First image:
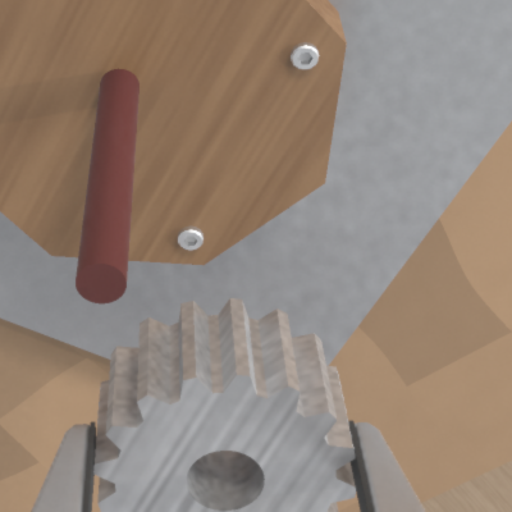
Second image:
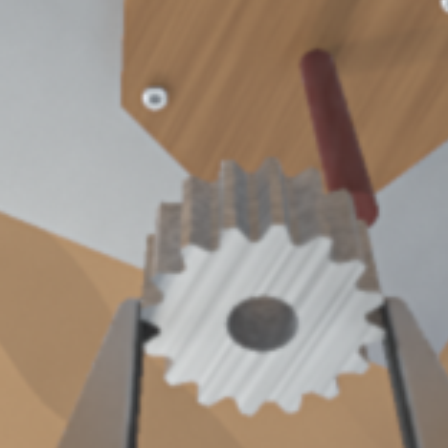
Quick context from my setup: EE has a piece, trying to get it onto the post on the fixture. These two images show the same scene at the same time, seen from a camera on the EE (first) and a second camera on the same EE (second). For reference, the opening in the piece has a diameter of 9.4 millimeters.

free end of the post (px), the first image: (100, 283)
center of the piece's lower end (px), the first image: (219, 397)
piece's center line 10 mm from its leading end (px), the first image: (223, 453)
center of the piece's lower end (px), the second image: (257, 250)
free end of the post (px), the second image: (355, 212)
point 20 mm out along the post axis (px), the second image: (376, 291)
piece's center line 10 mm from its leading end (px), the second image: (260, 299)
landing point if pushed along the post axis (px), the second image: (251, 187)
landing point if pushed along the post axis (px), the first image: (216, 310)
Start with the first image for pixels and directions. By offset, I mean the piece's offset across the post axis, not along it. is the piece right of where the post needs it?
yes
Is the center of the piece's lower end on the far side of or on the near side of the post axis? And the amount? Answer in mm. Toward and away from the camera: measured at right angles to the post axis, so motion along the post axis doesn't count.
4.3 mm to the far side
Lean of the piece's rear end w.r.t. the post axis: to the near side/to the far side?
near side
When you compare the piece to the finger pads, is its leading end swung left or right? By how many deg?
0 deg
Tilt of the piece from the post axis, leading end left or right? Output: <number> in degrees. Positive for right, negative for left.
-1
